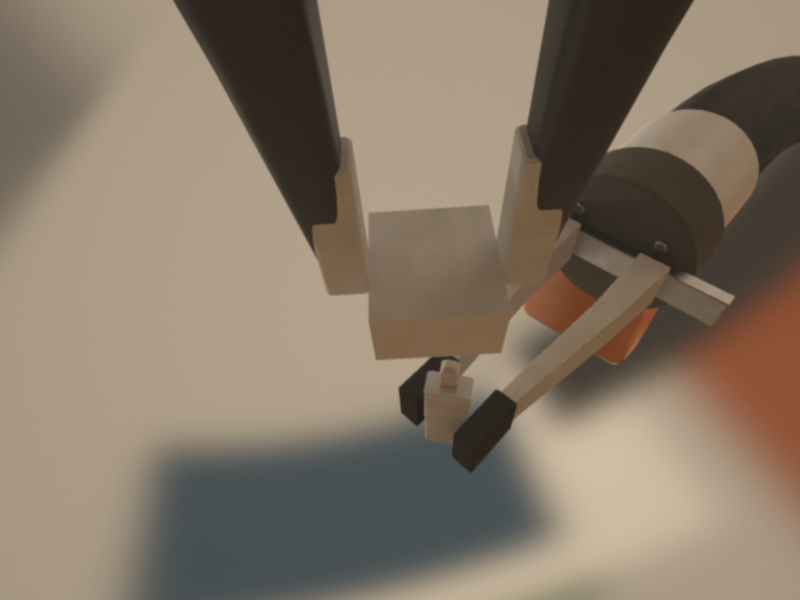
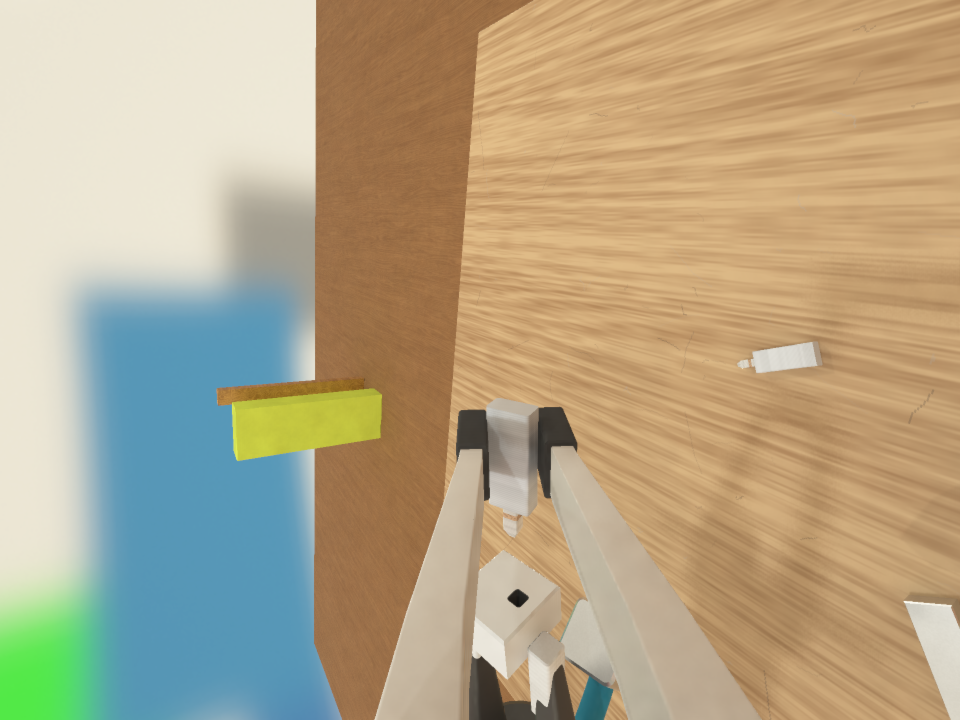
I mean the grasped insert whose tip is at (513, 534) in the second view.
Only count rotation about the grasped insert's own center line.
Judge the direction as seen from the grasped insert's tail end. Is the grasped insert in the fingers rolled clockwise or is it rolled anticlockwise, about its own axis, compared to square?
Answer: clockwise

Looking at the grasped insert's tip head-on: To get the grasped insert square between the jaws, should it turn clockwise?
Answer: yes

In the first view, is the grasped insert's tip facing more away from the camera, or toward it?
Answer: toward

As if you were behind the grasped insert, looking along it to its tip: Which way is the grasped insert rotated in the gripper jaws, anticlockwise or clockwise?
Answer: clockwise

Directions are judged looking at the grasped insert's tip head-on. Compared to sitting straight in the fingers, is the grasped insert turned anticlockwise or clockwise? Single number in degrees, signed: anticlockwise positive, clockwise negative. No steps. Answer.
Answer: 32

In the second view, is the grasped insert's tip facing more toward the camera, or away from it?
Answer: away
